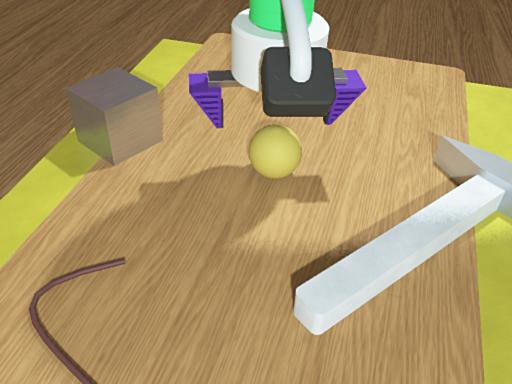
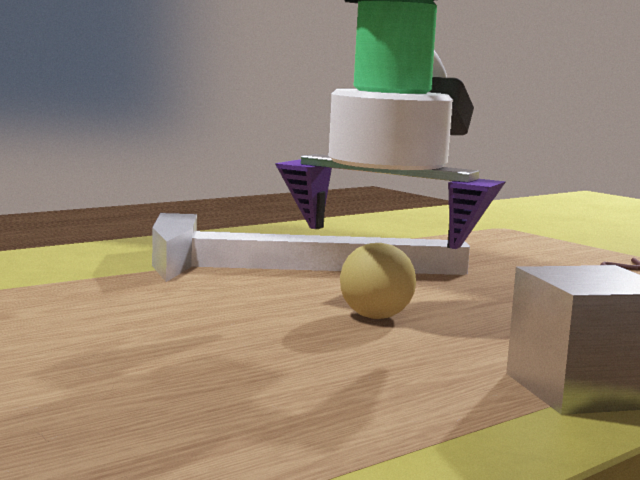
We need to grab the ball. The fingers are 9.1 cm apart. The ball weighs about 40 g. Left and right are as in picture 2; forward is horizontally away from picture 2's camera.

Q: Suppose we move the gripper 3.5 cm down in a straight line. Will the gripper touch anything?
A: No
